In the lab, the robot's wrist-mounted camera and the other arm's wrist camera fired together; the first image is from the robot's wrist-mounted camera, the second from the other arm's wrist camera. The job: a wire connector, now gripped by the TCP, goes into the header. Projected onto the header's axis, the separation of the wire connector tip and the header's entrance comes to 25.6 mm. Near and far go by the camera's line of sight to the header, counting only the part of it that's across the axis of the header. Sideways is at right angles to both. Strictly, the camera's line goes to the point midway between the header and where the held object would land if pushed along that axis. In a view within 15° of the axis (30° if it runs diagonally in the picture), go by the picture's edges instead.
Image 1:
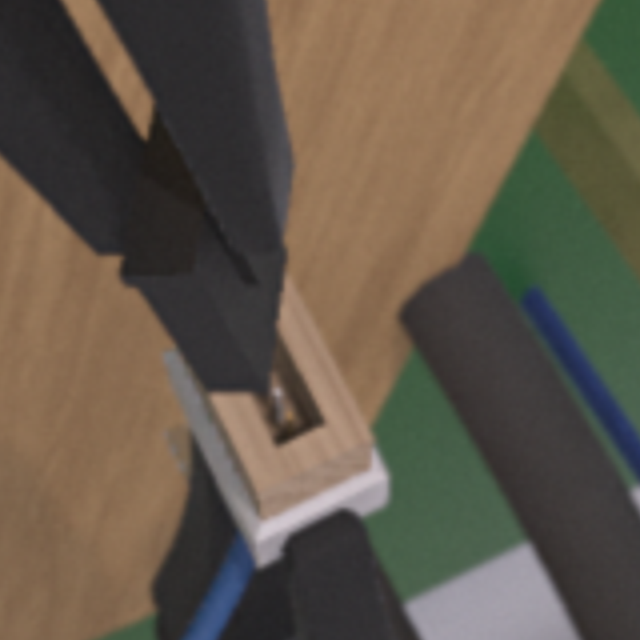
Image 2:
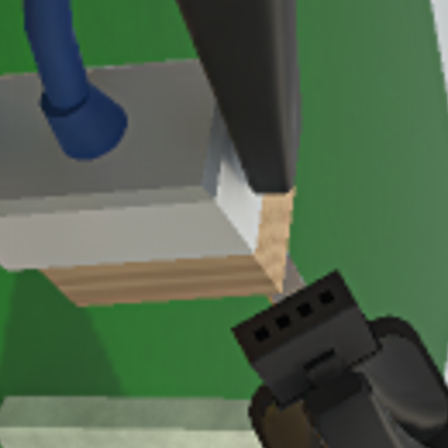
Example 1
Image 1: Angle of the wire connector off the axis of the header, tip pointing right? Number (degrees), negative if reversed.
11
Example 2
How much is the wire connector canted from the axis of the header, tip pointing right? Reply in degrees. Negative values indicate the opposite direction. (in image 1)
11
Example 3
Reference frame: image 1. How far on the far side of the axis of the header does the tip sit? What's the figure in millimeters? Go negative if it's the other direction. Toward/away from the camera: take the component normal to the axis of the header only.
-4.1
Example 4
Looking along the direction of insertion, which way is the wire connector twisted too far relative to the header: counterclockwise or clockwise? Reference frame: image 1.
clockwise
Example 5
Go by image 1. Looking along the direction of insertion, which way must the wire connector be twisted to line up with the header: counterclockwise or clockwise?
counterclockwise
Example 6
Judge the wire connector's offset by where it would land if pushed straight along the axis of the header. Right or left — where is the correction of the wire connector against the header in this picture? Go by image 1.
Right
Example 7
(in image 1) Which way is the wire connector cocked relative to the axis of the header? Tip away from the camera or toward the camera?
Toward
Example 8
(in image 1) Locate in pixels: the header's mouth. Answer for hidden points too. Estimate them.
(271,376)
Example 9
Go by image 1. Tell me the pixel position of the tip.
(250,322)
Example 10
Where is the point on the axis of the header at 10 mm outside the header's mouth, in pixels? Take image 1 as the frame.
(268,342)
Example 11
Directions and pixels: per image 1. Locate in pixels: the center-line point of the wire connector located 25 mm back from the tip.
(172,187)
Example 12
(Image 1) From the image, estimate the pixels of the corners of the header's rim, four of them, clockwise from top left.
(216,329), (267,307), (327,424), (276,448)
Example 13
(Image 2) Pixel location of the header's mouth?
(187,244)
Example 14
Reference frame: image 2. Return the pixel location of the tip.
(294,315)
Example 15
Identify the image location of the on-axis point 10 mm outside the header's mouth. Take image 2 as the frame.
(220,283)
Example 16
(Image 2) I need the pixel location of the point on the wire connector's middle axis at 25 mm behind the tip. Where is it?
(323,363)
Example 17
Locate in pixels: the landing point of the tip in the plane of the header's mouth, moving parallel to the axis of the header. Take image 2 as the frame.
(221,220)
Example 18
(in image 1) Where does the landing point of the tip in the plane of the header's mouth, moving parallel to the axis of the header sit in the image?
(261,413)
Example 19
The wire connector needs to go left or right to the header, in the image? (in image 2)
Left
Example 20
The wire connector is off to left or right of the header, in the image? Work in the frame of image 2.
Right
